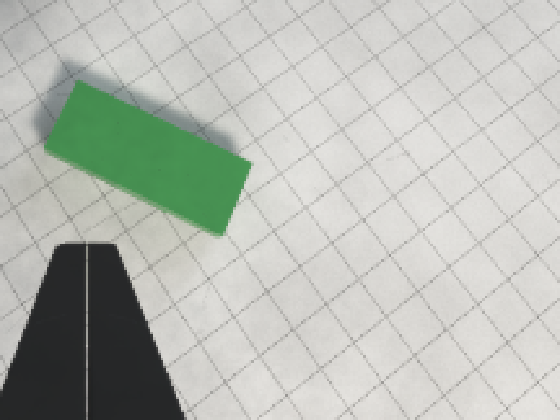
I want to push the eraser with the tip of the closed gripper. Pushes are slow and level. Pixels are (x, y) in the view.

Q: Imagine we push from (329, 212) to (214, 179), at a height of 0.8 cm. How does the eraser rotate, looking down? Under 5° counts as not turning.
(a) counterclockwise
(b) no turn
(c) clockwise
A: b
